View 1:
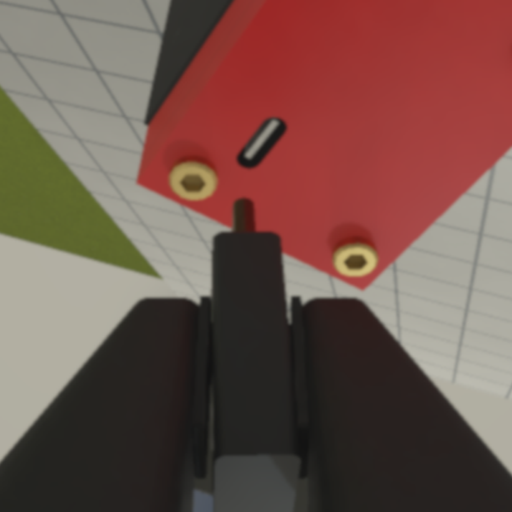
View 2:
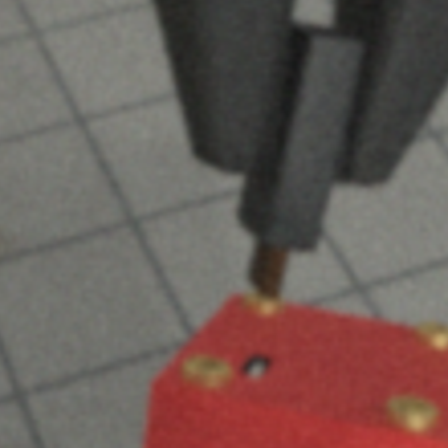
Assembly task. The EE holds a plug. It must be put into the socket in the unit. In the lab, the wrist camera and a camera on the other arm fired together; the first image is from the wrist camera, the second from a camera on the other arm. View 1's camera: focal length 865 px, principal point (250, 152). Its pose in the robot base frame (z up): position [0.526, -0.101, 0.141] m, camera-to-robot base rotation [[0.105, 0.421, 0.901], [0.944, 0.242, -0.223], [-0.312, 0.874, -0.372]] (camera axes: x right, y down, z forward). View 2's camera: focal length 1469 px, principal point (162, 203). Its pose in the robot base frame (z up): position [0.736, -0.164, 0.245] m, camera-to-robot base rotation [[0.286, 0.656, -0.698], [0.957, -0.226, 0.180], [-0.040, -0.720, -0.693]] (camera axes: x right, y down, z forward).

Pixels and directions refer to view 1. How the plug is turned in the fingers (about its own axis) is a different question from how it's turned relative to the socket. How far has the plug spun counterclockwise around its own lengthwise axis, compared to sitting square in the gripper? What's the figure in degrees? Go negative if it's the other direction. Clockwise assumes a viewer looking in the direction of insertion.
-3

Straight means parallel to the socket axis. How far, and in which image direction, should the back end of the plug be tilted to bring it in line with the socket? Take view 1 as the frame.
4° to the left

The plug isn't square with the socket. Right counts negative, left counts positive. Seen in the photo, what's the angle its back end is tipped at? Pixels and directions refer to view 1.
-4°

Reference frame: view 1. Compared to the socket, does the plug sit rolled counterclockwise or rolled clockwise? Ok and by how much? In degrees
29 degrees counterclockwise

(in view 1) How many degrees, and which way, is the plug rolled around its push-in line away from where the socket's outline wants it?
29° counterclockwise.

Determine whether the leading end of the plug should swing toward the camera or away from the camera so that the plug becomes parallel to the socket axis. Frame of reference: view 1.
away

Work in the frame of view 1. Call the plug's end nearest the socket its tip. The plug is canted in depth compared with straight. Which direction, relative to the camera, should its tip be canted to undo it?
Away from the camera

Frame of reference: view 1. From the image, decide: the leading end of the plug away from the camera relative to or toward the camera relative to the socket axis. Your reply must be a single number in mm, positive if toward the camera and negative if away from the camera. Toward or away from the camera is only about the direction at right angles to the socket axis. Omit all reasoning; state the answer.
-3.2

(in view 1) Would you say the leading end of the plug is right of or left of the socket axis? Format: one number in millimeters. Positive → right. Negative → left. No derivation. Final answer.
-1.8
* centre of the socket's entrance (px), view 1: (261, 143)
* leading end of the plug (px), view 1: (242, 222)
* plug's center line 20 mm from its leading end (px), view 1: (249, 368)
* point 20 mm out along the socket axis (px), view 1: (257, 258)
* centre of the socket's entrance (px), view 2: (256, 365)
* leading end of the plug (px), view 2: (262, 289)
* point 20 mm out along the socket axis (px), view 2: (277, 213)
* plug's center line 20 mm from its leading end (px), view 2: (298, 134)
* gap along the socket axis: 11.0 mm
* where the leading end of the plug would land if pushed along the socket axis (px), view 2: (250, 373)
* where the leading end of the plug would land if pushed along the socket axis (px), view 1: (245, 162)

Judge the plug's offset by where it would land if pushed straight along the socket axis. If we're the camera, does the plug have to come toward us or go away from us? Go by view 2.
away from us

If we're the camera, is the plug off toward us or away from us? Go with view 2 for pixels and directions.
toward us
